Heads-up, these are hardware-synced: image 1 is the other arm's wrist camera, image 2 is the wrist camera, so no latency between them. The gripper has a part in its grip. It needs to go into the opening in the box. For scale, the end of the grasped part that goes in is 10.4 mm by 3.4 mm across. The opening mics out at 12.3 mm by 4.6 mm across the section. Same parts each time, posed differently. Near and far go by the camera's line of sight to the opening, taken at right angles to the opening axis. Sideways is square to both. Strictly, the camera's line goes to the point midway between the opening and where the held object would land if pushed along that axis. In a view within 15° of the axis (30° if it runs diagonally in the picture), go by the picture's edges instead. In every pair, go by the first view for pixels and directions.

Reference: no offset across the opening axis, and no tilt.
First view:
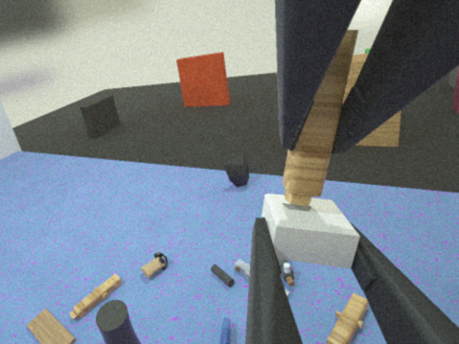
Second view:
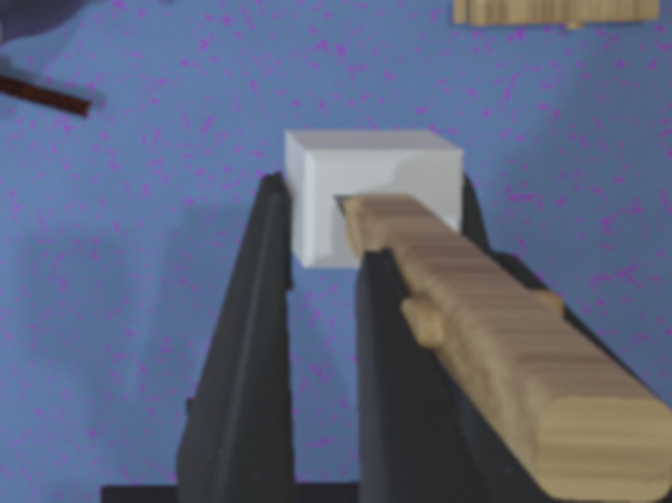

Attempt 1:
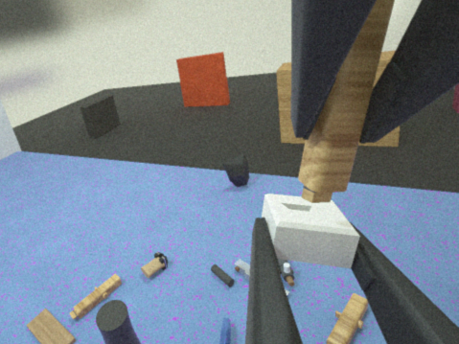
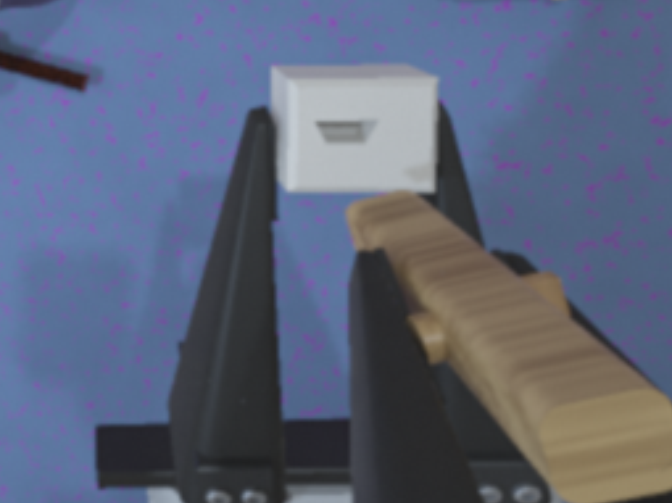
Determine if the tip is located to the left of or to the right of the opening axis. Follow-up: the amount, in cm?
right, 0.60 cm

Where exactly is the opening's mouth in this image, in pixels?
(297, 207)
